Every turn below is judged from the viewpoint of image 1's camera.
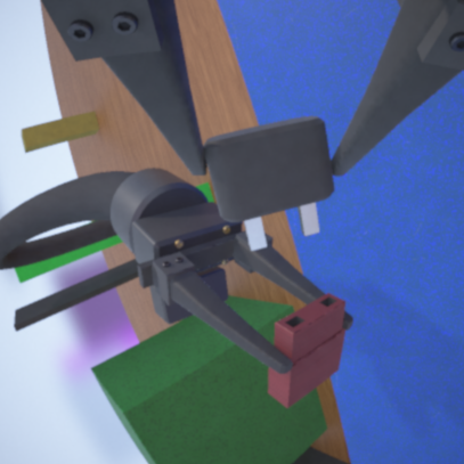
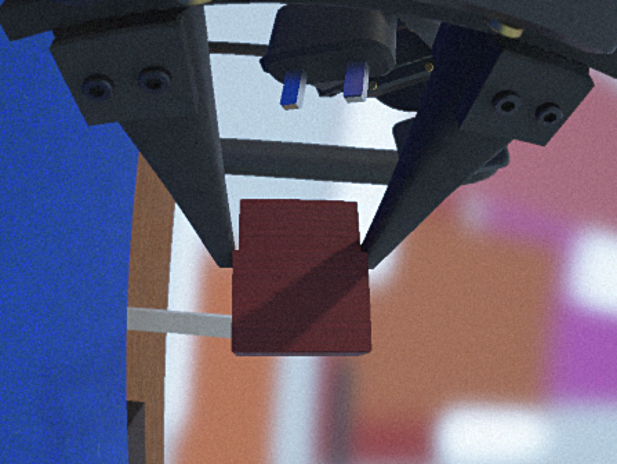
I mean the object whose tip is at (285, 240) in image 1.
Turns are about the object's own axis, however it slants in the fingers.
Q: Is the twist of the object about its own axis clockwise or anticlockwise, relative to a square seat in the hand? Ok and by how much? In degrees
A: Anticlockwise, 9°
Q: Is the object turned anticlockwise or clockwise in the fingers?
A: Anticlockwise
